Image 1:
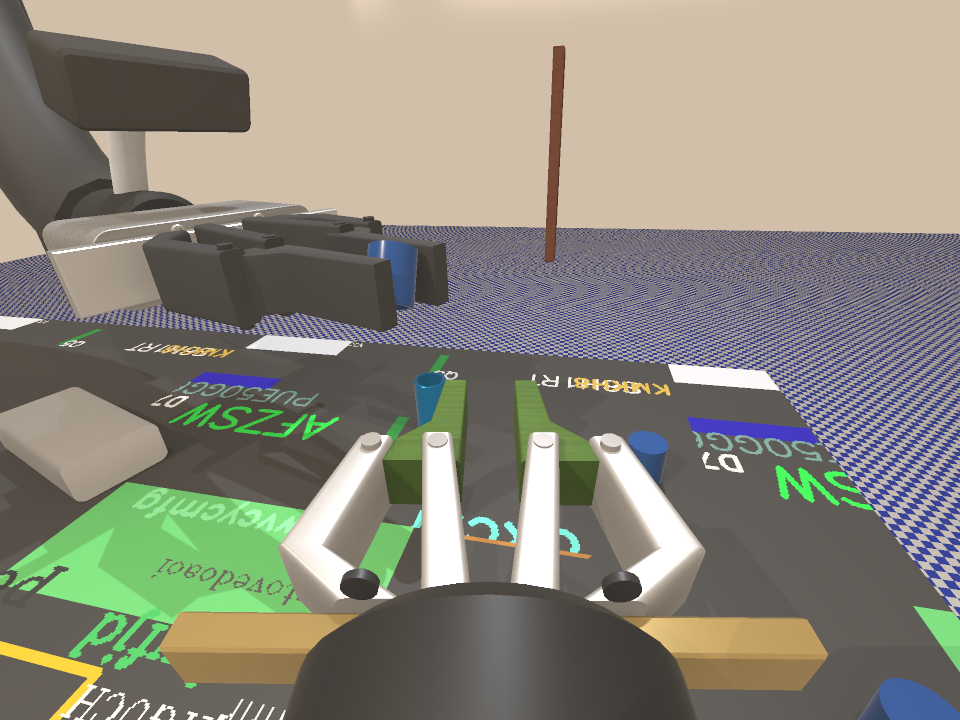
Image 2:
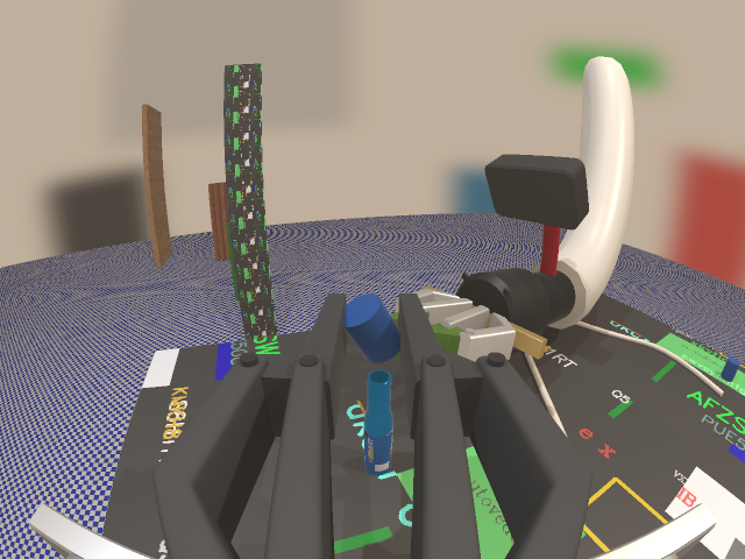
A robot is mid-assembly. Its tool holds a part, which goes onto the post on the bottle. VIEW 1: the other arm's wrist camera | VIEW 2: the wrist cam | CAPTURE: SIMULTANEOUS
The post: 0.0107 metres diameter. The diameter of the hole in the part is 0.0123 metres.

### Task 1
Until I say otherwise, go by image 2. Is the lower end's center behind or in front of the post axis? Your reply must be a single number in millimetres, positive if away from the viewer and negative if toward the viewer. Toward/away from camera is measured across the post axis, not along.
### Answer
-13.4

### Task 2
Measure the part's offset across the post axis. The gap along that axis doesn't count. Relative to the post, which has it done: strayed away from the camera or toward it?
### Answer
toward
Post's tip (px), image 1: [429, 379]
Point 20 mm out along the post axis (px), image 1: [425, 323]

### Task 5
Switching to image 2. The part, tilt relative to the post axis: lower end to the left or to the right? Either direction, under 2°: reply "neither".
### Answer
Right

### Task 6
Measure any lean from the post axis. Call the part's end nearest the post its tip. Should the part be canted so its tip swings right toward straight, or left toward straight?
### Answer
Left
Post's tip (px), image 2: [379, 376]
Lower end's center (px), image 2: [384, 346]
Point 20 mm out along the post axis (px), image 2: [379, 337]
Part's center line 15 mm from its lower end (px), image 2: [365, 318]
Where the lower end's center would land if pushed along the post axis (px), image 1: [397, 371]
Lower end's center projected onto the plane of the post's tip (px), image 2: [383, 396]
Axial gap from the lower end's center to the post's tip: 23.8 mm
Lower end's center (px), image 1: [389, 306]

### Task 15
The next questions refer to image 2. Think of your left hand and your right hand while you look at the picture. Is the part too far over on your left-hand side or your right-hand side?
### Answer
It's too far over on the right-hand side.

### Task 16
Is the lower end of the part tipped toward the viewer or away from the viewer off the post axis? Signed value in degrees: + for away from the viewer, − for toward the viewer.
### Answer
13
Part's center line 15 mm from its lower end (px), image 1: [392, 260]
